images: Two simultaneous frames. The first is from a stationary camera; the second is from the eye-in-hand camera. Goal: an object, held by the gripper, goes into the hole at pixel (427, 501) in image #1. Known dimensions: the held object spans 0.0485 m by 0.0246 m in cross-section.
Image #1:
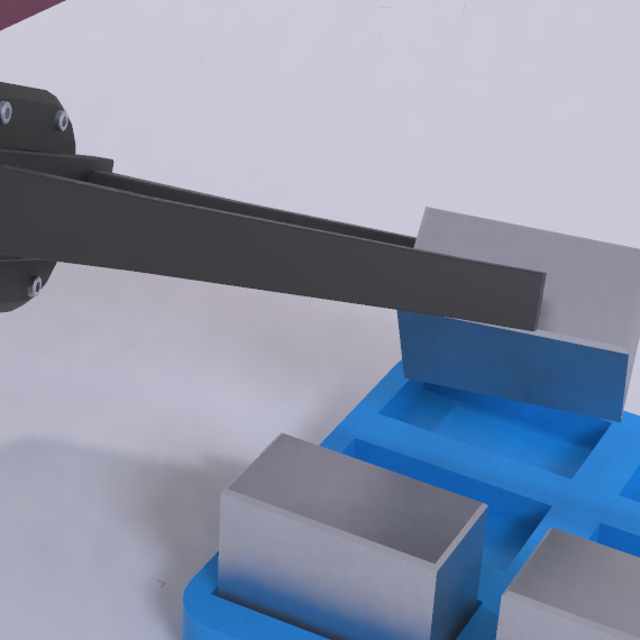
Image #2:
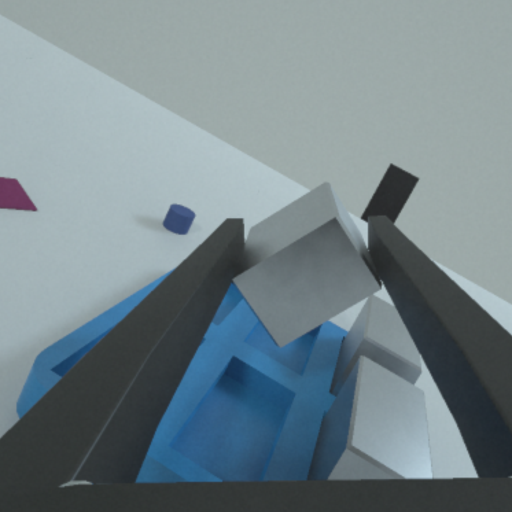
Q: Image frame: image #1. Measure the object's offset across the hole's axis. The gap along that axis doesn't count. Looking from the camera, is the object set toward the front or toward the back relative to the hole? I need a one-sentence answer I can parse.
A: It is set toward the back.
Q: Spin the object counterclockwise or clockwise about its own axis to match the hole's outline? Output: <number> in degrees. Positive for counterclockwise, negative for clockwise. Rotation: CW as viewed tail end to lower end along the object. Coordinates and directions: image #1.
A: -12.3
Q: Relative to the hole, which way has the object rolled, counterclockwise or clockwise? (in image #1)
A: counterclockwise
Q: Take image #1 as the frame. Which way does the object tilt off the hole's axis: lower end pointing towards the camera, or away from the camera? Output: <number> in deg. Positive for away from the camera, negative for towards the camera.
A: 30.9
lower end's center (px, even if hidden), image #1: (524, 352)
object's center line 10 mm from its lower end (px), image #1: (524, 332)
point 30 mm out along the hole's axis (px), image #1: (438, 392)
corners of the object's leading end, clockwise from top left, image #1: (434, 288), (637, 329), (617, 419), (409, 376)
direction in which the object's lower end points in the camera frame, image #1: [-0.01, 0.49, 0.87]
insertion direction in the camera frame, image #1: [-0.11, 0.86, 0.50]
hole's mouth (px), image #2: (242, 415)
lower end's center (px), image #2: (260, 280)
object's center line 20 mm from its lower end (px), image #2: (312, 250)
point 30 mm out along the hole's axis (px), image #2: (284, 337)
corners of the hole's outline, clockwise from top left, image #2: (233, 355), (296, 393), (254, 501), (167, 445)
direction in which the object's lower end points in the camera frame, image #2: [-0.85, 0.52, 0.09]
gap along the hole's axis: 36.2 mm
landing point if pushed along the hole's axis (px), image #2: (215, 368)
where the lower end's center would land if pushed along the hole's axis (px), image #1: (508, 483)
